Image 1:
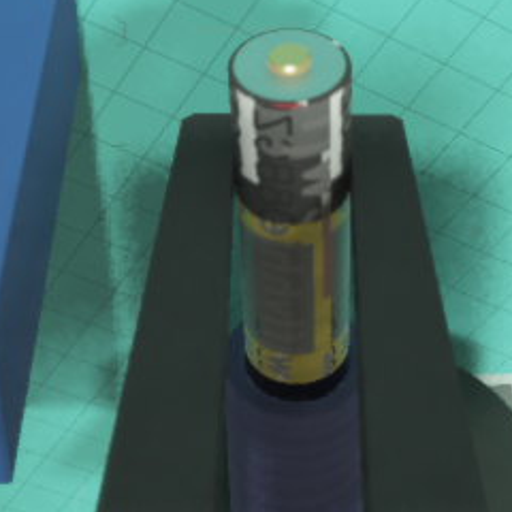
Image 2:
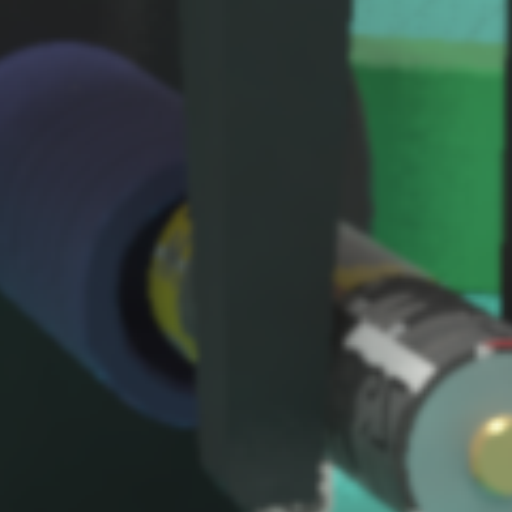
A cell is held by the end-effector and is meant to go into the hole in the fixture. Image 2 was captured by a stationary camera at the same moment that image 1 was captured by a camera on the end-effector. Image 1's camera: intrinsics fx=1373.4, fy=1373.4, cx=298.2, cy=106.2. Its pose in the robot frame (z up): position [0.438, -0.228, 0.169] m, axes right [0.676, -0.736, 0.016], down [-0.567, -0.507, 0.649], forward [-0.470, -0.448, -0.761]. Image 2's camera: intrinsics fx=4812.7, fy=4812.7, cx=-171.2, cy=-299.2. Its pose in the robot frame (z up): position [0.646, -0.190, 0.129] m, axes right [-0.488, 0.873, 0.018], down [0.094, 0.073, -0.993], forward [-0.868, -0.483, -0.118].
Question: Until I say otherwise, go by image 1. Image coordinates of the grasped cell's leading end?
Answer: [297, 343]
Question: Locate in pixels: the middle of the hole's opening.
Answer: [296, 356]
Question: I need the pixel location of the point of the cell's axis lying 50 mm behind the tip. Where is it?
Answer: [289, 64]
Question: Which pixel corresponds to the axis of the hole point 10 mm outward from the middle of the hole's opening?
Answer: [296, 309]
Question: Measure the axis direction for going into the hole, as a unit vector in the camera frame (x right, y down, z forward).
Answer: [0.00, 0.76, 0.65]
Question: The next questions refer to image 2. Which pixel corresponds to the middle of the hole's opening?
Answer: [216, 290]
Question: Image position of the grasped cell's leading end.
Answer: [242, 275]
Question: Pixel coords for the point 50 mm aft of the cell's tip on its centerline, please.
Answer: [503, 453]
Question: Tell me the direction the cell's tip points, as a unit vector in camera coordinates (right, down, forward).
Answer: [-0.25, -0.11, 0.96]
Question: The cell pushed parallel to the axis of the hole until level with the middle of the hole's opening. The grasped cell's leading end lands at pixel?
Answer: [217, 257]
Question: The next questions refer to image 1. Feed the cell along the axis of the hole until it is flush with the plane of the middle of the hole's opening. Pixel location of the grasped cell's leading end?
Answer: [297, 370]
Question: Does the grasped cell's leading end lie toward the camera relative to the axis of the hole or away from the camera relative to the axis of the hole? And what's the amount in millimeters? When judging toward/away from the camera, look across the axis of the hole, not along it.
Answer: Toward, 3 mm
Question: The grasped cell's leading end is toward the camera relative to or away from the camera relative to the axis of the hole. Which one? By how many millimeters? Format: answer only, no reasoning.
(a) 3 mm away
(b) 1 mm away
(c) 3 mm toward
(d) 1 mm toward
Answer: c
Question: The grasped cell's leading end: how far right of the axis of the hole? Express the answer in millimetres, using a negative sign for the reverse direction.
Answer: 0
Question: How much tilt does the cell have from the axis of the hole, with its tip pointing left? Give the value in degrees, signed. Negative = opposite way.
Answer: -1
